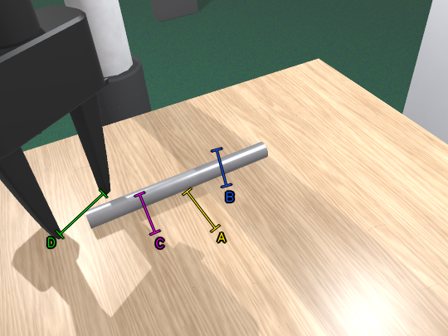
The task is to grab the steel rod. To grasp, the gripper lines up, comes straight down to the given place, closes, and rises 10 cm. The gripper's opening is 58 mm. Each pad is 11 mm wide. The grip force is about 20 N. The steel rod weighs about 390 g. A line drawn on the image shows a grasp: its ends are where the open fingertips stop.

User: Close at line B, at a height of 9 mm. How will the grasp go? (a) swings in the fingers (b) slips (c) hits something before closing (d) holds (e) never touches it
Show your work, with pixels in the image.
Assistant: Open fingertips: (216, 149) and (226, 185)
Way in: clear.
The fingers overlap it by 9 mm from their tips.
Width at the pads: 21 mm
Once gripped, the pads press on it about 20° from head-on.
Weight: about 390 g
Center of mass: (182, 182), 45 mm horizontally from the middle of where it's gripped
That's more twist than the pads can resist.
Answer: a
